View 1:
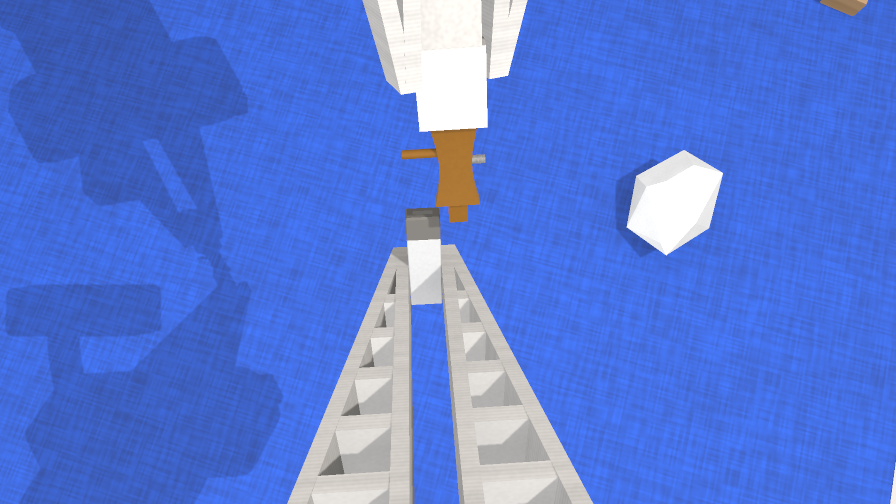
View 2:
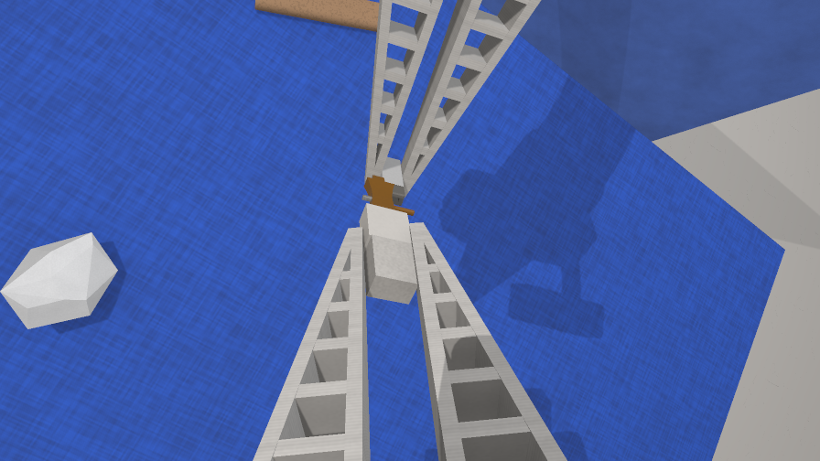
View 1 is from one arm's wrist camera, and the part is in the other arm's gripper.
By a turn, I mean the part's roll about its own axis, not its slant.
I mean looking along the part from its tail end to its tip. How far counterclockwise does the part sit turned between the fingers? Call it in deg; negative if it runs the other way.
-23
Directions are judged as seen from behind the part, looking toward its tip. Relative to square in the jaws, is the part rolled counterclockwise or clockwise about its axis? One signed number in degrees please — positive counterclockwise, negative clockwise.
-23
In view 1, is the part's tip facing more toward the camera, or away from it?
Away
